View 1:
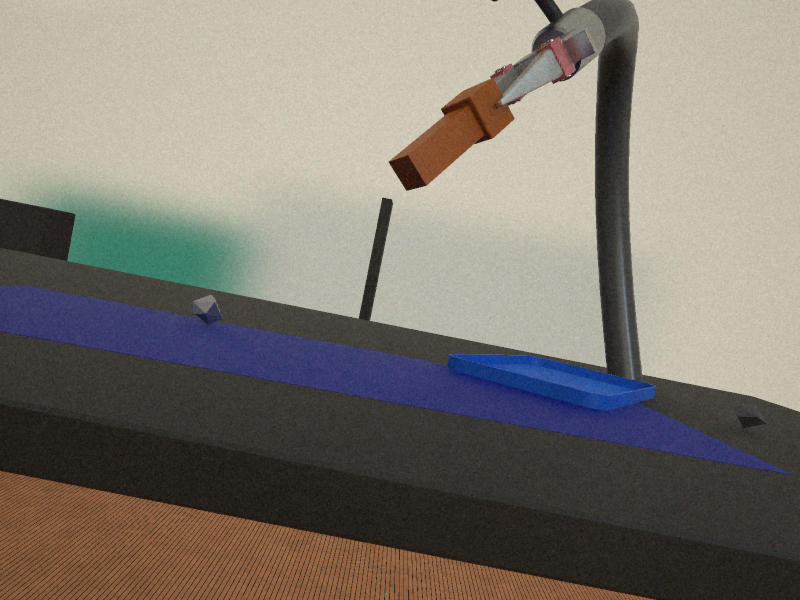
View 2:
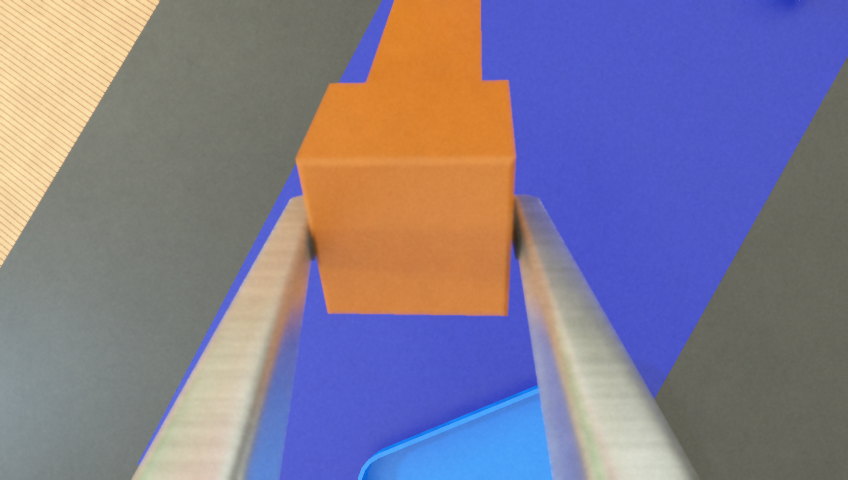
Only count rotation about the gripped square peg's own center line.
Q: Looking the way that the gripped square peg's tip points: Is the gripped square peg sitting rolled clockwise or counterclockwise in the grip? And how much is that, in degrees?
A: Counterclockwise, 3.2°

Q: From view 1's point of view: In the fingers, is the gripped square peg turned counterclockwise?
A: No

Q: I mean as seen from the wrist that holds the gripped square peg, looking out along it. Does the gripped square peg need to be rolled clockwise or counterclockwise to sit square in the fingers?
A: Clockwise
